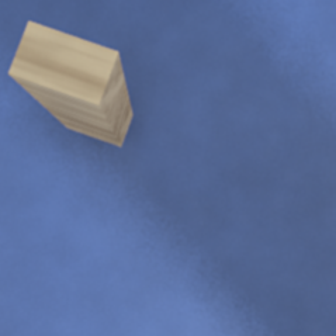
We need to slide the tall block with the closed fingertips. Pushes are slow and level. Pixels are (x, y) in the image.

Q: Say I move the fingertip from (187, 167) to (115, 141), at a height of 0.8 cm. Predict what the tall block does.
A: It slides, and turns clockwise by about 5° (seen from above).

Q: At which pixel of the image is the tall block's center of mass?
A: (86, 99)

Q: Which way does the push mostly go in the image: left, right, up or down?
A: left
